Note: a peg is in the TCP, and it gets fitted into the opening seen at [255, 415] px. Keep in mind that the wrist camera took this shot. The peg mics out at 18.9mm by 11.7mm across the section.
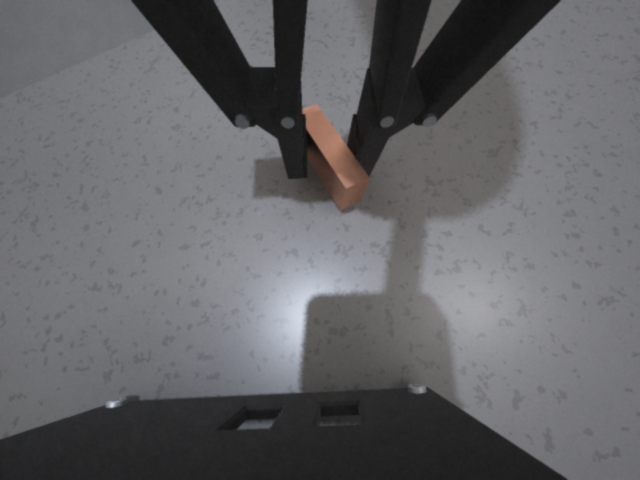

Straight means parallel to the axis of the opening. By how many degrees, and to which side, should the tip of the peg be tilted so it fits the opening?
25° to the left
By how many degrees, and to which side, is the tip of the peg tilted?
25° to the right
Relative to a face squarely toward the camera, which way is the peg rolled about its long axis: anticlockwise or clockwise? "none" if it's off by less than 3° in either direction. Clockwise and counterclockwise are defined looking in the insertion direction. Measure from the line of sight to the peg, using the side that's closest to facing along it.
Anticlockwise
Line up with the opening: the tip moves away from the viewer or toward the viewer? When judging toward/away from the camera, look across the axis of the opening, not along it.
Toward
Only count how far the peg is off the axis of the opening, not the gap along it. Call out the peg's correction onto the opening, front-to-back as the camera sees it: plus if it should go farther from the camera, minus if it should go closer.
-10 mm
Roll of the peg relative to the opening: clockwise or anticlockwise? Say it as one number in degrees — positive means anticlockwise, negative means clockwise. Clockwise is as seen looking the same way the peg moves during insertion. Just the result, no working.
7
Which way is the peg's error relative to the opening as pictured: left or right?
Right
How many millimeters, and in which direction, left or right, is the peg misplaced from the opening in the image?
39 mm, right
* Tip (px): [354, 195]
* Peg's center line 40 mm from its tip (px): [313, 134]
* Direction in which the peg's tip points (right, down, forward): [0.47, 0.83, -0.30]
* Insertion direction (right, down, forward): [0.06, 0.94, -0.35]
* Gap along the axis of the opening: 79 mm
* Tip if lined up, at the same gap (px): [262, 186]
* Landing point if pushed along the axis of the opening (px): [378, 396]
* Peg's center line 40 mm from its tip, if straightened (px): [345, 127]
